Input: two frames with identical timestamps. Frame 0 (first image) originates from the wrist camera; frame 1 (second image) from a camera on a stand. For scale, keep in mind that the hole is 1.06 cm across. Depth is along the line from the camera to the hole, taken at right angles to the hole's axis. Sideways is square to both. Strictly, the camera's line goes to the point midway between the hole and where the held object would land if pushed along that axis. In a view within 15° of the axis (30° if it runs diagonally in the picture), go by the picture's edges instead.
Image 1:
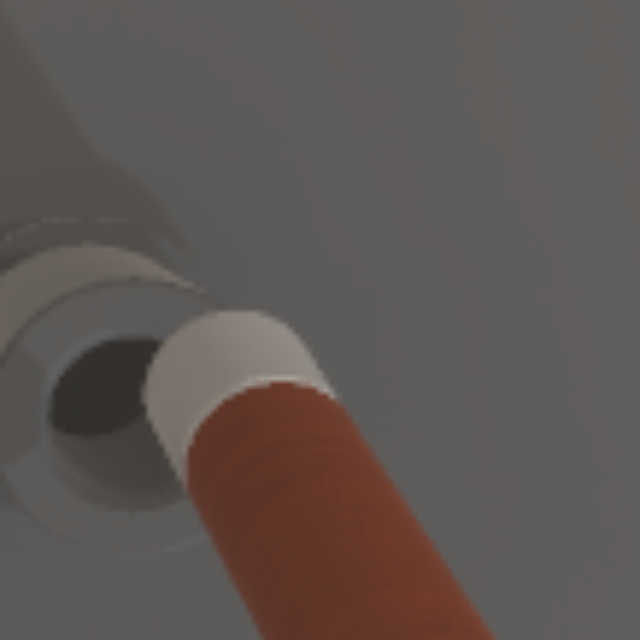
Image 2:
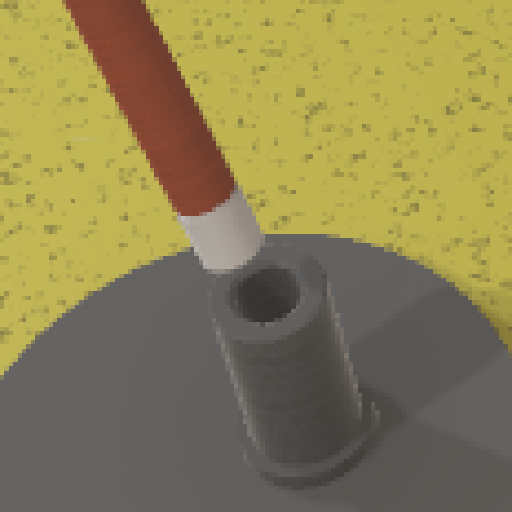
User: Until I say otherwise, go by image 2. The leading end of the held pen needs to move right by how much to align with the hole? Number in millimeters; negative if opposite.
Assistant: 3

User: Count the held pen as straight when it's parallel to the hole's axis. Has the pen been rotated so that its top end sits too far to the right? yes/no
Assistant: no

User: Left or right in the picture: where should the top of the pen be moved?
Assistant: Right

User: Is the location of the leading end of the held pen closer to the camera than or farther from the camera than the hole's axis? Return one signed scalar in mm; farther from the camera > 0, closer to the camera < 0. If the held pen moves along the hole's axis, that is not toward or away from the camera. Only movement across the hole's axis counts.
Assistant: -5

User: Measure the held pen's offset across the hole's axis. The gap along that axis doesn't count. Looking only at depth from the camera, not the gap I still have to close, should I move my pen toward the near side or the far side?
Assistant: Toward the far side.

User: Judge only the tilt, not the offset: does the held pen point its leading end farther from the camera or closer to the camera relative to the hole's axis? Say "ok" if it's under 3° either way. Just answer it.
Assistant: closer
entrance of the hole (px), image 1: [134, 418]
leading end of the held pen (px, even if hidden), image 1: [225, 380]
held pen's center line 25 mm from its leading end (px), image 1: [333, 566]
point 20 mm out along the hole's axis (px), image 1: [170, 459]
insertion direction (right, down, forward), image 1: [-0.39, -0.10, 0.92]
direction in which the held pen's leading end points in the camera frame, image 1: [-0.46, -0.39, 0.80]
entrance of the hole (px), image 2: [267, 291]
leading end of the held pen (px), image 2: [235, 253]
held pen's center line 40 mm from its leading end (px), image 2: [126, 45]
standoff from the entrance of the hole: 17 mm
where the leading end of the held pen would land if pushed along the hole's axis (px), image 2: [256, 321]
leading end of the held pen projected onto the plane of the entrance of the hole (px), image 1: [191, 353]

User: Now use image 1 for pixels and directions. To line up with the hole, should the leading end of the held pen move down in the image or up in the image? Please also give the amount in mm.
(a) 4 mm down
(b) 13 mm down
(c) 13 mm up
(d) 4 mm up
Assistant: a

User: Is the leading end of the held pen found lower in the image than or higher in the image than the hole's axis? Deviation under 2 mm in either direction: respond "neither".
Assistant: higher
